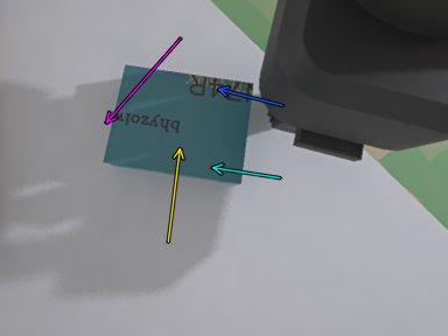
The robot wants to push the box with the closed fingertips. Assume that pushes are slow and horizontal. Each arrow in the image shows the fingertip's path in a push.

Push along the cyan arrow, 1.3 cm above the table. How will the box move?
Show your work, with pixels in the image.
The push goes from (280, 178) to (212, 167).
In the image, it goes mostly left.
The center of mass is at (181, 125).
The push's line passes below the center of mass.
Pushing left, below the center of mass, turns it clockwise.
Answer: It slides, and turns clockwise by about 15° (seen from above).
